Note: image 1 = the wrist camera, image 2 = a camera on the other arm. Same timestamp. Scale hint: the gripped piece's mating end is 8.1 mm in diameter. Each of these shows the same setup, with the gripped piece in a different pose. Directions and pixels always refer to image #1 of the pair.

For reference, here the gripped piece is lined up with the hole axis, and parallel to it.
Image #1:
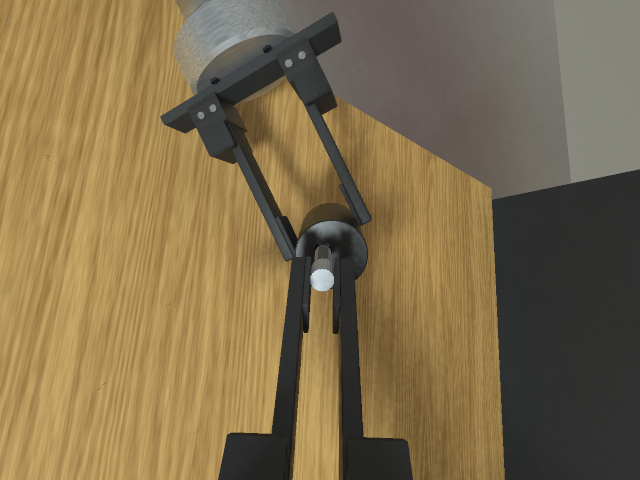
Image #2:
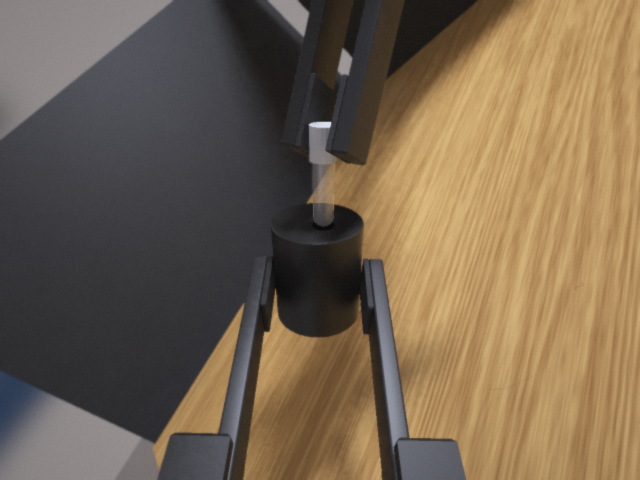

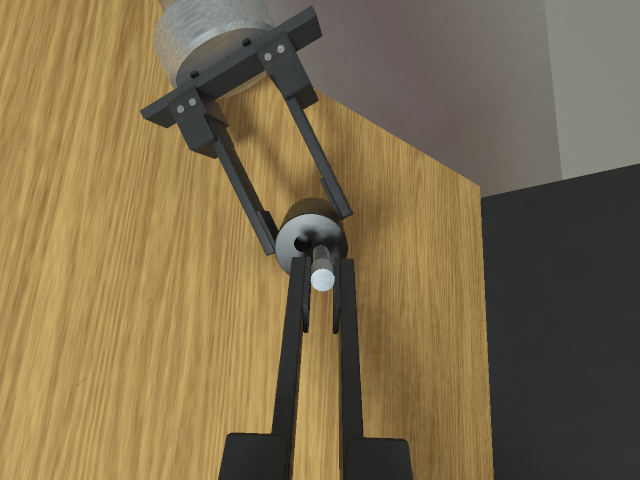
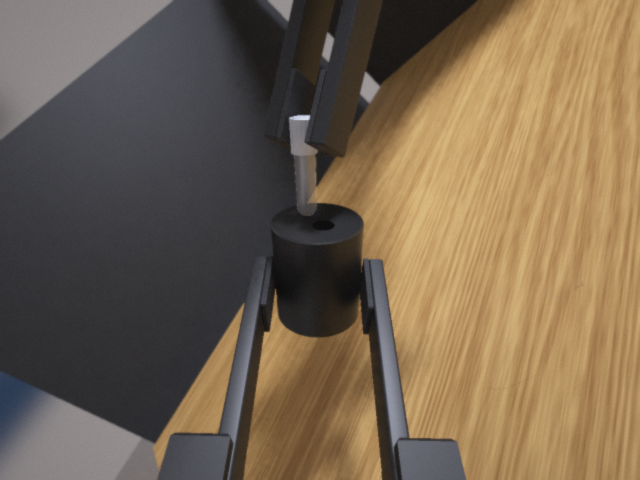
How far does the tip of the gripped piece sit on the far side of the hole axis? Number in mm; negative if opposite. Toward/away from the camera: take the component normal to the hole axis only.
2.6
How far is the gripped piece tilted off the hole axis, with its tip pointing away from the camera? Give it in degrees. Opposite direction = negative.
0

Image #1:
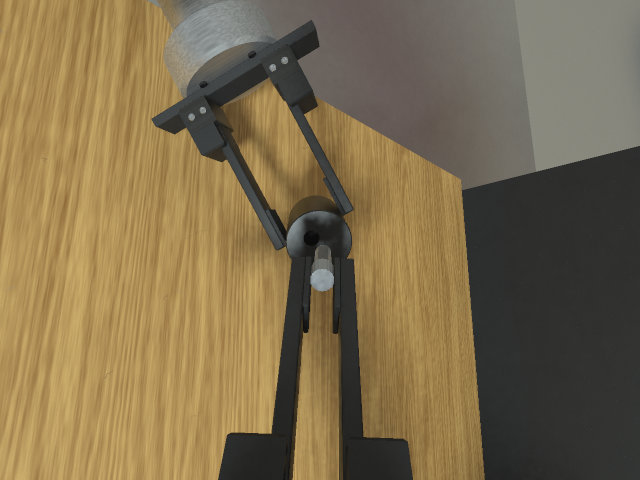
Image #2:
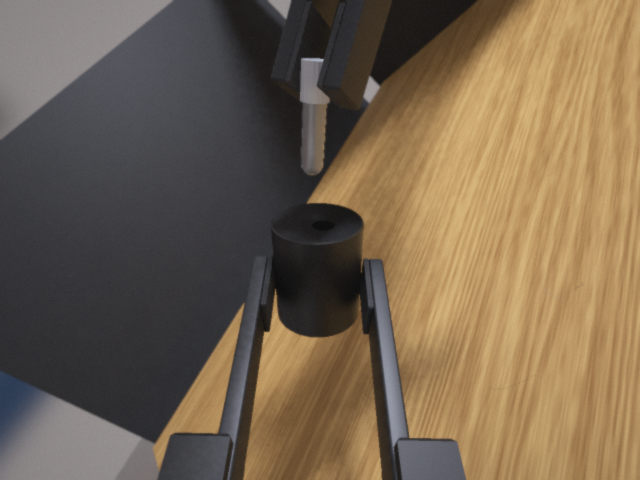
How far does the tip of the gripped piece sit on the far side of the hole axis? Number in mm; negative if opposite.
1.3
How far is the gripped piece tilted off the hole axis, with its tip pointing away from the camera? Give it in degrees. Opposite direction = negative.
1

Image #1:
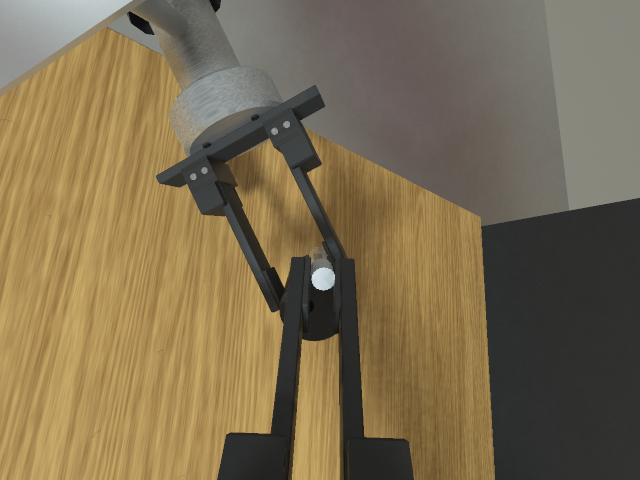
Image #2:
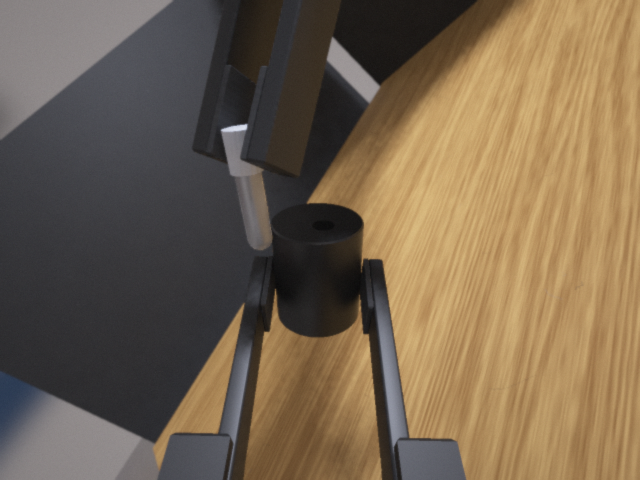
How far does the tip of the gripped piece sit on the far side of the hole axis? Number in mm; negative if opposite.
-32.6
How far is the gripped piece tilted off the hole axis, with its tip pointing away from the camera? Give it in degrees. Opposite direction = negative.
1

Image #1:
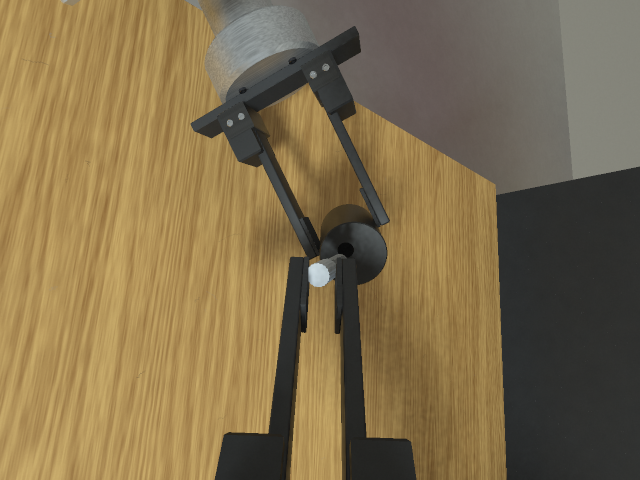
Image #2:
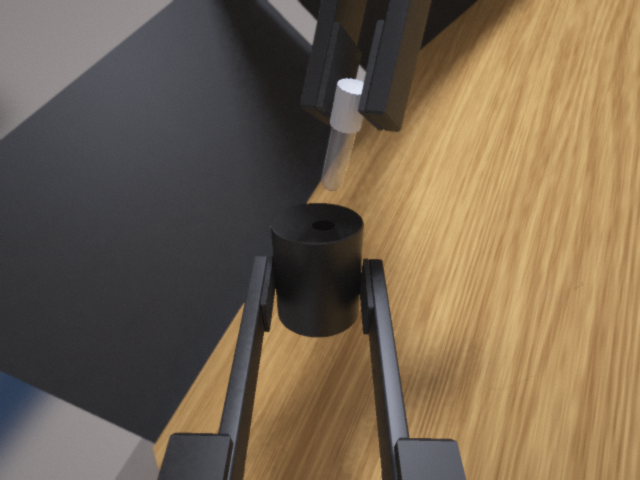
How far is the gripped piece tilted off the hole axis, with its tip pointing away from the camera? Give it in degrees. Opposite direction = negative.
14

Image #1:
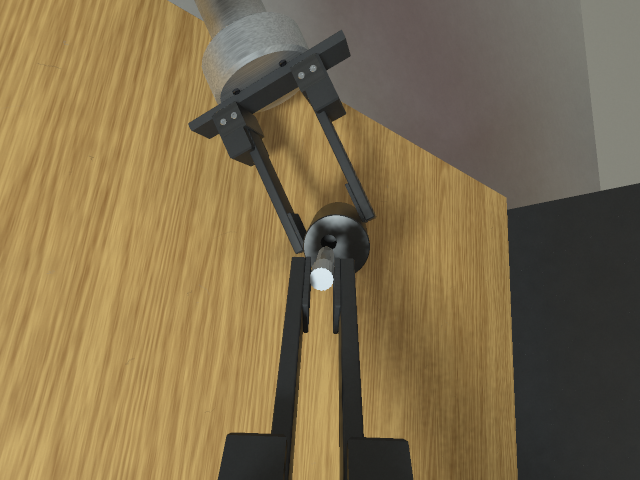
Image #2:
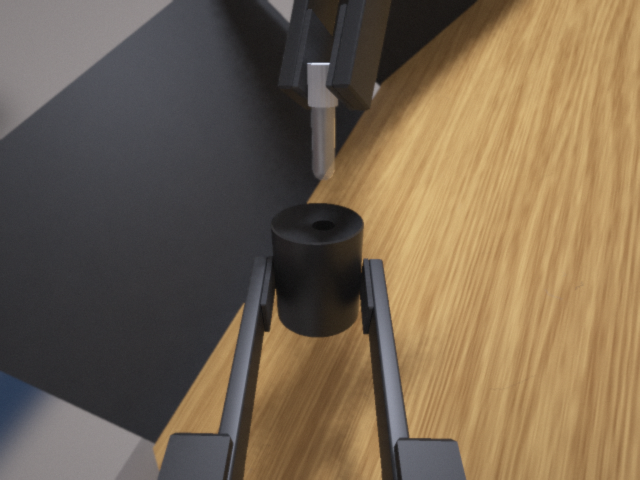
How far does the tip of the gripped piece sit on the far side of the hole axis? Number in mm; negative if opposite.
0.1
